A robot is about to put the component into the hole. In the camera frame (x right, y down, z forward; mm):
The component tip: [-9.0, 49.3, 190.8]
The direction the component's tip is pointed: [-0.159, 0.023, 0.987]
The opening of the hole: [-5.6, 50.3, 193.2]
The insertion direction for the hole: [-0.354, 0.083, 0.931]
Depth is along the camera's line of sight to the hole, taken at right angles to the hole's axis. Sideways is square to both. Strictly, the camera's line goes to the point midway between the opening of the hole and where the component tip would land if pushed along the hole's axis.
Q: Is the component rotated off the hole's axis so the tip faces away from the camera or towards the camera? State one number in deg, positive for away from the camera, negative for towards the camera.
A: +8.6

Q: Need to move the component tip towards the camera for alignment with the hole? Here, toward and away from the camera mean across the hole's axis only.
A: No

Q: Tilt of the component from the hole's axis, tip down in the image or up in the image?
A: Up
